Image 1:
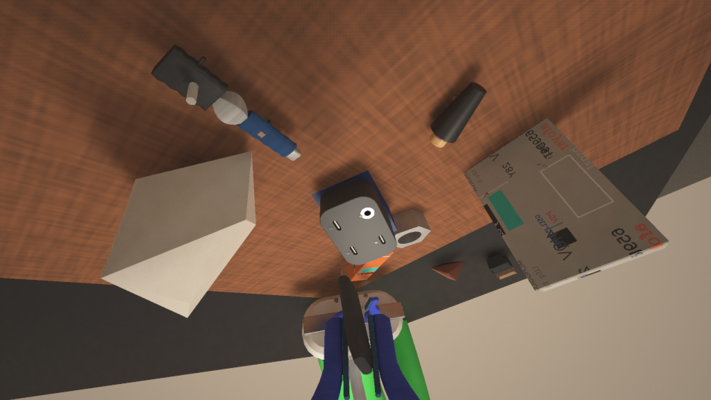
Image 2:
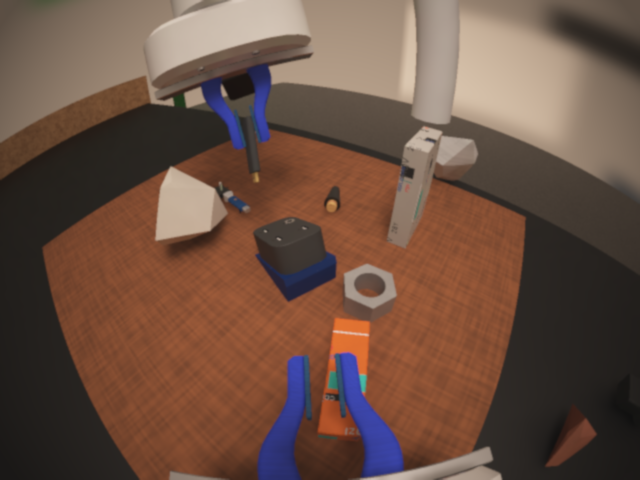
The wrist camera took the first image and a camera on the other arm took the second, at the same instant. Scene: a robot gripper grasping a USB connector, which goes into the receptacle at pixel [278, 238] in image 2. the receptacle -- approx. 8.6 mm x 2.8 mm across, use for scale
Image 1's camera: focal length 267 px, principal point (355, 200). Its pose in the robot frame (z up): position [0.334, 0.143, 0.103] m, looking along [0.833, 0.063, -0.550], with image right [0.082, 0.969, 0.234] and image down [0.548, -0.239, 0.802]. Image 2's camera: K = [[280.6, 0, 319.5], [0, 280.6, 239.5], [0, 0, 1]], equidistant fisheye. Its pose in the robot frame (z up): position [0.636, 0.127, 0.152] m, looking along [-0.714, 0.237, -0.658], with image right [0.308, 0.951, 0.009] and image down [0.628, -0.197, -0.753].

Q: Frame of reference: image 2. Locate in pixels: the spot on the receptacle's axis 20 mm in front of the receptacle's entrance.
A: (270, 209)
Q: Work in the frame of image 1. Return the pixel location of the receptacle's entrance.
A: (353, 250)
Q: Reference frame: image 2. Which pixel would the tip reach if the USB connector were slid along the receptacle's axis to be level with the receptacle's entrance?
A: (269, 230)
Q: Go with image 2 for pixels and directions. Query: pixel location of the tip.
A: (256, 182)
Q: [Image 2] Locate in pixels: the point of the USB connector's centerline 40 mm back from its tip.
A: (248, 126)
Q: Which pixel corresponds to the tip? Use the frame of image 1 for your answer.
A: (345, 275)
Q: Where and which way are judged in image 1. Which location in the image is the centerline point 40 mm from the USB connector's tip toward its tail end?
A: (360, 349)
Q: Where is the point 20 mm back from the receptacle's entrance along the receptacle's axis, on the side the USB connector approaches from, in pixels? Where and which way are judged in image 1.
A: (356, 275)
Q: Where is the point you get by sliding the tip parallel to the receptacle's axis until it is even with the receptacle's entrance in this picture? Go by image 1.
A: (342, 228)
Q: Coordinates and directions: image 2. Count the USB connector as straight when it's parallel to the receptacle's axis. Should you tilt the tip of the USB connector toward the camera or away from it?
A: away
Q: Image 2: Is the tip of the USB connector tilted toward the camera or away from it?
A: toward
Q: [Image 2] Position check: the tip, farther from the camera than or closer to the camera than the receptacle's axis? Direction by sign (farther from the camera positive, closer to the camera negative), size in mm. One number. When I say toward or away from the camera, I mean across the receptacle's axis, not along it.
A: 20.7
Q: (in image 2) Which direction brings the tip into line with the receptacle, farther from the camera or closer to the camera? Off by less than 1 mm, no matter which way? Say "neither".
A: Closer
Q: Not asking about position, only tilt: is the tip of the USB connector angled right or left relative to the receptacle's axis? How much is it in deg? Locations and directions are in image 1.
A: Left, 5 deg
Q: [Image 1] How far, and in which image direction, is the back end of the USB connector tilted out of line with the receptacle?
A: 5° to the right
